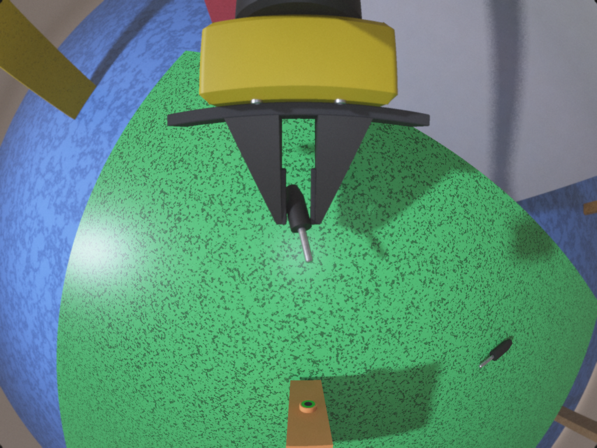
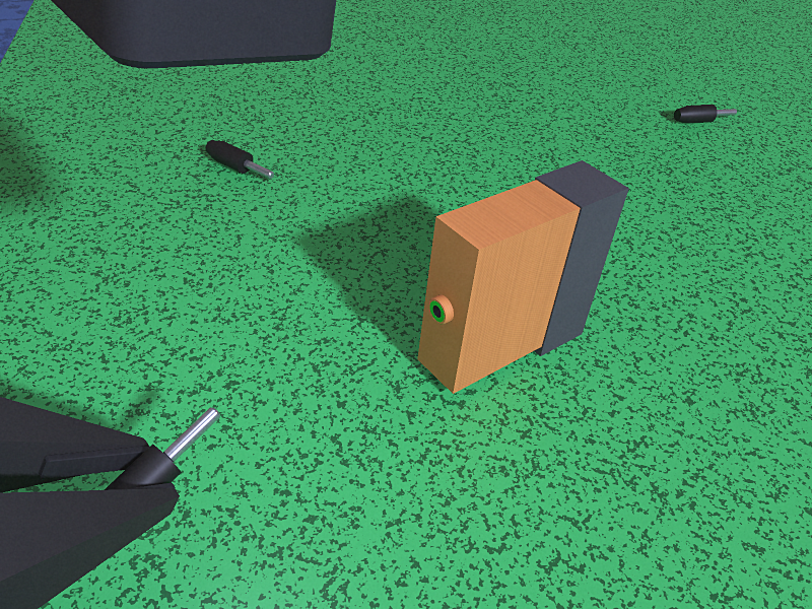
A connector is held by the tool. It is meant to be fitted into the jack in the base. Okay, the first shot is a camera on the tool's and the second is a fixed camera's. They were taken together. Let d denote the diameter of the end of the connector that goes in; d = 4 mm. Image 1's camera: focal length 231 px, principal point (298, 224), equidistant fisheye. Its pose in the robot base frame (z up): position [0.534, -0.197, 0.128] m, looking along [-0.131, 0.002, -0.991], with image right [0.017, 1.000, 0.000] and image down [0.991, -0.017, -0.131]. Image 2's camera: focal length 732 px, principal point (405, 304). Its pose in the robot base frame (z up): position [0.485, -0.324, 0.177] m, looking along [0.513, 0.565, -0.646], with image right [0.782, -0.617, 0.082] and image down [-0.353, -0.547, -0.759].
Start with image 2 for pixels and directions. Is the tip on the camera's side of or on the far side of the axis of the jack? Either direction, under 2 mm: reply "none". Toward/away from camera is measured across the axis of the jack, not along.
none
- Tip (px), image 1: (309, 262)
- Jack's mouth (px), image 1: (308, 403)
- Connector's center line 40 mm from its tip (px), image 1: (292, 192)
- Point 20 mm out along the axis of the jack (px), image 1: (308, 375)
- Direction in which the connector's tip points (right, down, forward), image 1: [0.21, 0.89, -0.40]
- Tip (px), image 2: (216, 410)
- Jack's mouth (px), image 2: (437, 311)
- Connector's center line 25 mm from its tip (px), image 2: (146, 477)
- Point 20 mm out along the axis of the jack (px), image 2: (389, 333)
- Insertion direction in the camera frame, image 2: [0.79, -0.34, 0.50]
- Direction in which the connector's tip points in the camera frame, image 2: [0.64, -0.65, 0.41]
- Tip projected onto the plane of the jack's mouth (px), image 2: (437, 311)
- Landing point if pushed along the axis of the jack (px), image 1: (308, 403)
